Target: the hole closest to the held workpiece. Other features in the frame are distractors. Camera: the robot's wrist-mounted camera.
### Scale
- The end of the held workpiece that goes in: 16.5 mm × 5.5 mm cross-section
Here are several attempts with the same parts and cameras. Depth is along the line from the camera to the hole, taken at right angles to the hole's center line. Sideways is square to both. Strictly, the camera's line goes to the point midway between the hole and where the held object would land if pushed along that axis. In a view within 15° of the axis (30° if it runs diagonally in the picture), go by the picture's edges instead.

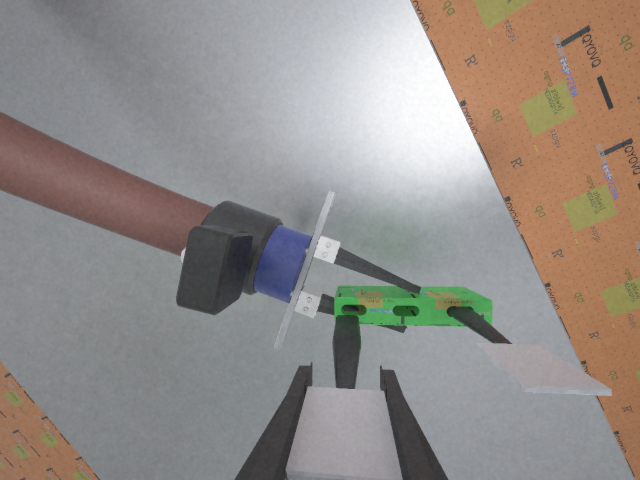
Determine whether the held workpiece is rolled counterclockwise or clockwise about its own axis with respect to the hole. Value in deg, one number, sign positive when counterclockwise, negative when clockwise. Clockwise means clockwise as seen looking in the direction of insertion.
0
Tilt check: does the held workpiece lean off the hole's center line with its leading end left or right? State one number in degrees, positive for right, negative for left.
0
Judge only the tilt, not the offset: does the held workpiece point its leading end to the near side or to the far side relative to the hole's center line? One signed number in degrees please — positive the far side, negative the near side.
0
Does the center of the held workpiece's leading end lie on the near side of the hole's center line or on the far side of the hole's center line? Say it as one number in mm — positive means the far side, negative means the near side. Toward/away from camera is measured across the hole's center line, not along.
4.1
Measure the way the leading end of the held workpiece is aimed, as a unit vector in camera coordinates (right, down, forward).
[0.11, -0.04, 0.99]
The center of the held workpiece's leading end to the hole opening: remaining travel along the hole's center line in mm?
Unclear from this far: roughly 0 to 12 mm. A closer look would help.

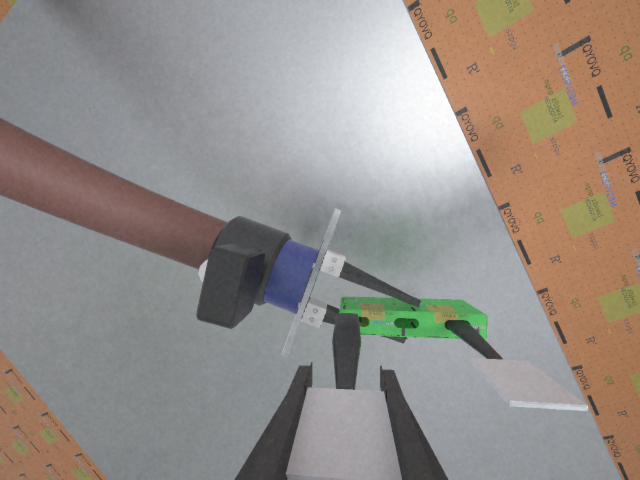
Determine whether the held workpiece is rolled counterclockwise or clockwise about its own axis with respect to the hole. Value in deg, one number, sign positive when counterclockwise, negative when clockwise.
0
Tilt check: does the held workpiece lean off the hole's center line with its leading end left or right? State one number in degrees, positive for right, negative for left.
0
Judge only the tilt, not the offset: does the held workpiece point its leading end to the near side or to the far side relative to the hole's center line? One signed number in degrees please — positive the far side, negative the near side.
-1
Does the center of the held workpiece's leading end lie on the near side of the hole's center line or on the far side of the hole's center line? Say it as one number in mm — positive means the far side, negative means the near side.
-10.8
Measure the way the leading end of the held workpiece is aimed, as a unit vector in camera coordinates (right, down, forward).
[0.11, -0.06, 0.99]
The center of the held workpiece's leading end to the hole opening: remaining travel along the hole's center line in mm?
18.1 mm

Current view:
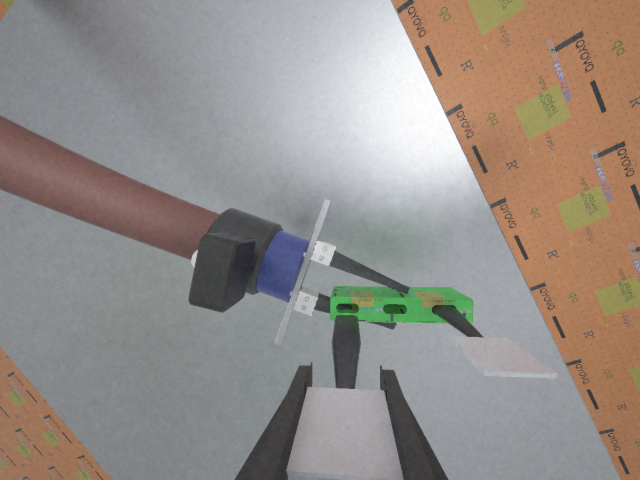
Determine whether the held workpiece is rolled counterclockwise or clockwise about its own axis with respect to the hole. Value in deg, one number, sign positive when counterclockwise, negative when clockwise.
0
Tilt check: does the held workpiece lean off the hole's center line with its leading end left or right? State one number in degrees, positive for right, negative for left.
0
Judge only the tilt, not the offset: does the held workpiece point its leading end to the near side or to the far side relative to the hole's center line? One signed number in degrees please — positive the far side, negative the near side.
0
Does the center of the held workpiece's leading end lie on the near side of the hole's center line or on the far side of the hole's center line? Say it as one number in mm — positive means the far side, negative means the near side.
-0.2
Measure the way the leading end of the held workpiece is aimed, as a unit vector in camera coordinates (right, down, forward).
[0.10, -0.04, 0.99]
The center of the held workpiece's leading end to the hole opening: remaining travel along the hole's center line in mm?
Unclear from this far: roughly 7 to 32 mm. A closer look would help.

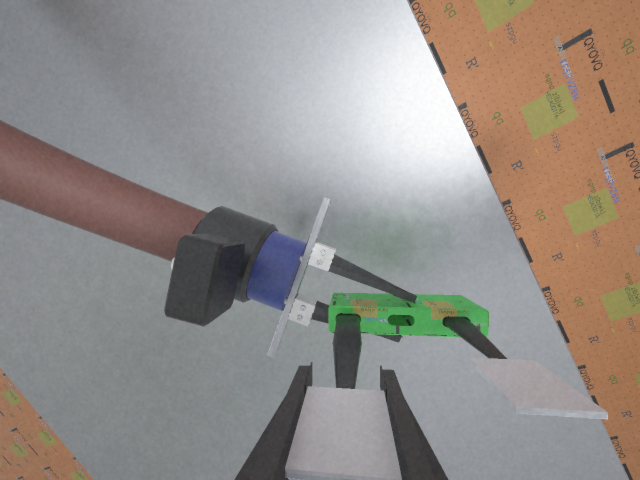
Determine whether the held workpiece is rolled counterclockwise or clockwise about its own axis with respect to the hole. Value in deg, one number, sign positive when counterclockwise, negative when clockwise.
0
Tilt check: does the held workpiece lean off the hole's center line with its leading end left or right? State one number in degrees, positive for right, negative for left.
0
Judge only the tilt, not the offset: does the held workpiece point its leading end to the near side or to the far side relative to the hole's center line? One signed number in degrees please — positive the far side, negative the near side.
0
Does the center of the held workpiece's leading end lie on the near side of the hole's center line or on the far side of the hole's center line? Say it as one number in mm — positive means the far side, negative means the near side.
-1.0
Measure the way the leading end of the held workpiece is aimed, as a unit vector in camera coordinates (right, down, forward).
[0.11, -0.03, 0.99]
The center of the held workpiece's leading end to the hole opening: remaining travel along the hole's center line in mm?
0.8 mm

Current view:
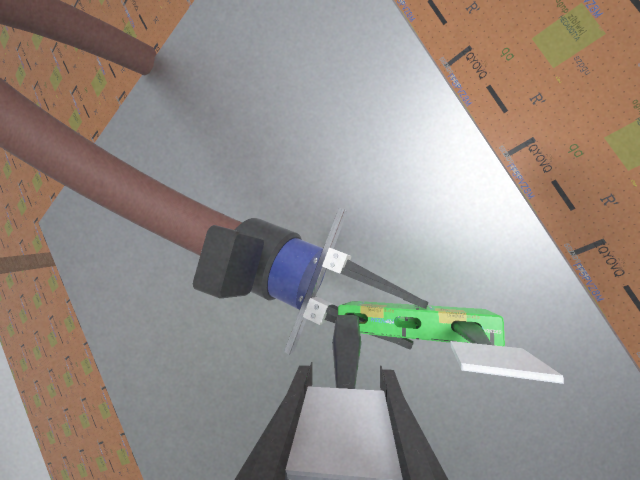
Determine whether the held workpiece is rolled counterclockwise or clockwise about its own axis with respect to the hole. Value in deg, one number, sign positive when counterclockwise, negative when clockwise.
0
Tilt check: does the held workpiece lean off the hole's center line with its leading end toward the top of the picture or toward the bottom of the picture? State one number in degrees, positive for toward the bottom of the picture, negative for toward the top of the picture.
-16
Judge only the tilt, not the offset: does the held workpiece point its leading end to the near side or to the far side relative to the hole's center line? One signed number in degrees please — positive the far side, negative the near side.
7
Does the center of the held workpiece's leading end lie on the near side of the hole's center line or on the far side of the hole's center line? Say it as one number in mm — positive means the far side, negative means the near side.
1.9
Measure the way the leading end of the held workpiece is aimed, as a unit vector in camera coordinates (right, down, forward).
[0.11, -0.04, 0.99]
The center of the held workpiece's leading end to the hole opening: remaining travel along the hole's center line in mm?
Unclear when looking along the axis: roughly 0 to 20 mm. A side view would settle it.

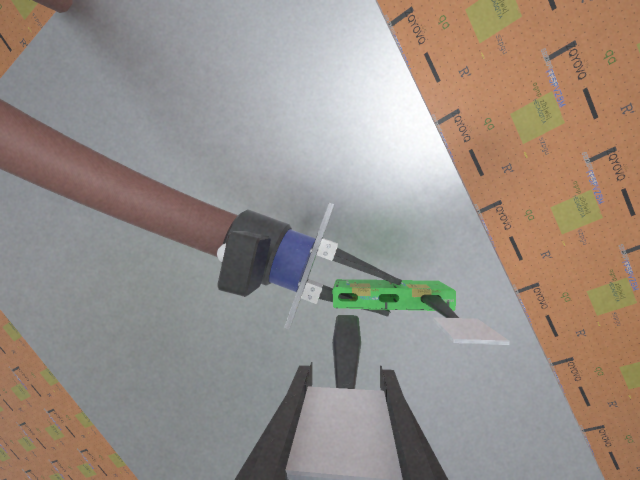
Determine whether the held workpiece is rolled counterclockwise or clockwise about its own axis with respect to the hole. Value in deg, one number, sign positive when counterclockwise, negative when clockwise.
0
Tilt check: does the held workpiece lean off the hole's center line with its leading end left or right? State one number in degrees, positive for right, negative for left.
0
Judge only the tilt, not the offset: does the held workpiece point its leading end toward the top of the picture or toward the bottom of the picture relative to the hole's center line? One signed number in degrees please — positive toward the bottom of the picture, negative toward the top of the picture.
0
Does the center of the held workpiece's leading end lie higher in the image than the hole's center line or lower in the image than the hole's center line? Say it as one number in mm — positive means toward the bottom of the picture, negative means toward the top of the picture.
0.0
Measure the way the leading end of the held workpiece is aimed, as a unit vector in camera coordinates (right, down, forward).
[0.11, -0.04, 0.99]
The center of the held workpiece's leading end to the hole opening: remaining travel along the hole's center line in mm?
Unclear when looking along the axis: roughly 41 to 69 mm. A side view would settle it.

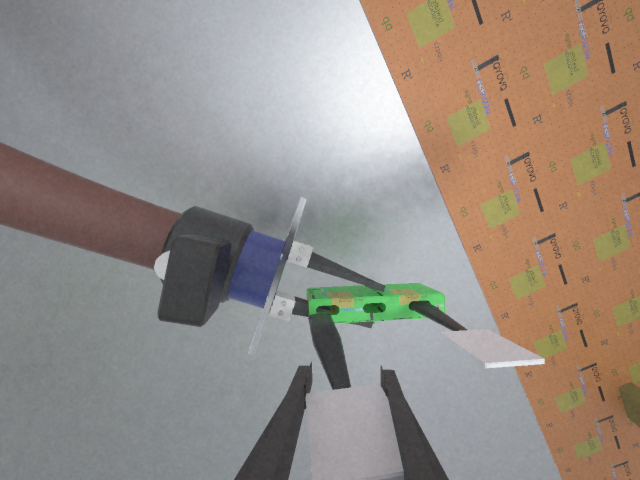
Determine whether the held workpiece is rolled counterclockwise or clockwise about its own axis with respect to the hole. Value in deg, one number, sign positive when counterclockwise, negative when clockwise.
3
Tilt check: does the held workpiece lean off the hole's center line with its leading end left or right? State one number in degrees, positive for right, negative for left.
0
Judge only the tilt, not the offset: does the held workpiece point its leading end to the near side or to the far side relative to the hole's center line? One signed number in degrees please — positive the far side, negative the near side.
-1
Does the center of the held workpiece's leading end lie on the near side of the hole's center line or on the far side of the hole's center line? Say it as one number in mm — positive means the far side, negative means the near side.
-3.6
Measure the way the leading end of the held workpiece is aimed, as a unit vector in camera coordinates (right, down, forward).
[-0.11, -0.05, 0.99]
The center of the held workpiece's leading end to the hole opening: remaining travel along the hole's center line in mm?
15.1 mm

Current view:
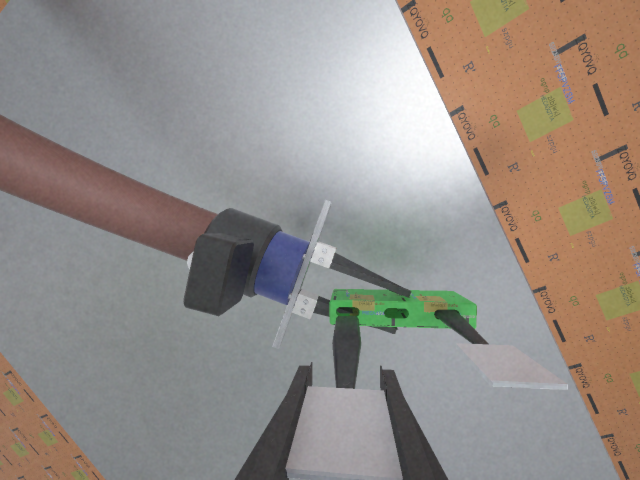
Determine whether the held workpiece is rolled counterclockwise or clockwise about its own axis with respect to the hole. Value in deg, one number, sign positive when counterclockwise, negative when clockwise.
0
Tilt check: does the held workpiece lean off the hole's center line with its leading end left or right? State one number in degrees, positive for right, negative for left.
0
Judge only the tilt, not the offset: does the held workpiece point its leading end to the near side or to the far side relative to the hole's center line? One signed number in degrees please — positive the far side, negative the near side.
0
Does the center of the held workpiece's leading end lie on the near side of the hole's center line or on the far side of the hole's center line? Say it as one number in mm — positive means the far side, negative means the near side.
-0.8
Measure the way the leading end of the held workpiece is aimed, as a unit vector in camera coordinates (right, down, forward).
[0.11, -0.03, 0.99]
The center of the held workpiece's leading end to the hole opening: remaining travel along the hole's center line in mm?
Unclear from this far: roughly 2 to 26 mm. A closer look would help.
